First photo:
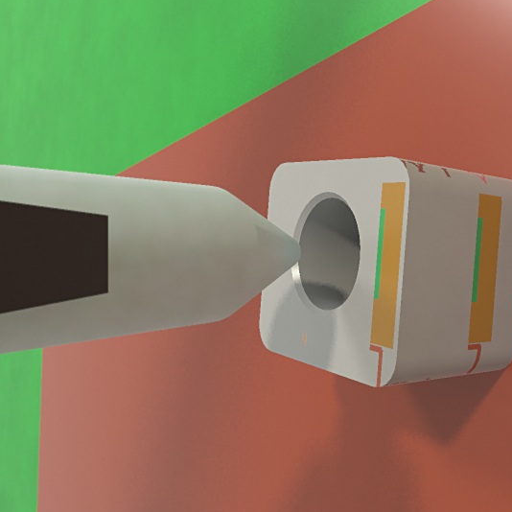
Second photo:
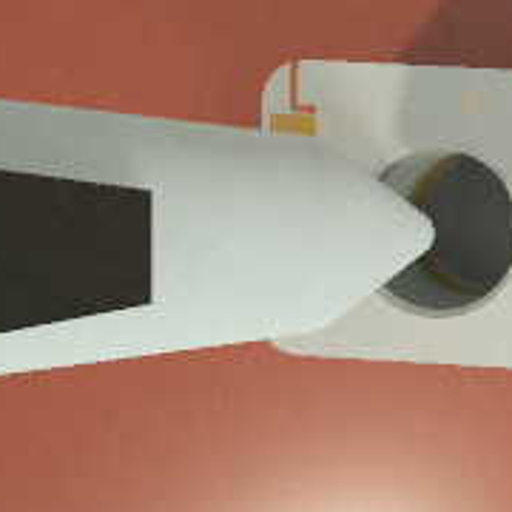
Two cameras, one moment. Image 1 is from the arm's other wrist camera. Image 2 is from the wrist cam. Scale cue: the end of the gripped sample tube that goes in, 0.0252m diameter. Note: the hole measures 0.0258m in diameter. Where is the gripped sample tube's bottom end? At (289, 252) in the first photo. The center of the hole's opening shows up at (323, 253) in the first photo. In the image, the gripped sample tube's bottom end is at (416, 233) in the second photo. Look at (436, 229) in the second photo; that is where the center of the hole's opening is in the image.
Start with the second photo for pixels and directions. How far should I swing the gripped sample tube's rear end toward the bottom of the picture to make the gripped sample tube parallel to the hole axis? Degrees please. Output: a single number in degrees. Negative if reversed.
+6
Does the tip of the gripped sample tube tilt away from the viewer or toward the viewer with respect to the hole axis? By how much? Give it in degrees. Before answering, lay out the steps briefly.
If it were straight, the gripped sample tube would be seen about 21° from end-on
It's seen about 40° from end-on
Its rear end leans 40 - 21 = 19° away from the viewer, so its tip points toward the viewer
Answer: 19 degrees toward
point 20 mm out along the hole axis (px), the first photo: (238, 249)
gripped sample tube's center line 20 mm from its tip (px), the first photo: (217, 253)
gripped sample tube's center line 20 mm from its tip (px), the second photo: (311, 234)
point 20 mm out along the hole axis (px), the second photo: (386, 238)
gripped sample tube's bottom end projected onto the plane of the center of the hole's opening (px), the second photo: (436, 230)
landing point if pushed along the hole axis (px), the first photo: (323, 253)
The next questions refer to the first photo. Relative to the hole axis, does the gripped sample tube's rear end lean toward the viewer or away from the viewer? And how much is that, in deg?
20 degrees toward
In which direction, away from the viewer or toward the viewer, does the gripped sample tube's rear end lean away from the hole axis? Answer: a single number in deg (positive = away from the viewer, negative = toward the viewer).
-20
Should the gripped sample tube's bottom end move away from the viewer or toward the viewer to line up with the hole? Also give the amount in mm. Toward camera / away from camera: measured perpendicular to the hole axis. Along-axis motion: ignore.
0.0 mm
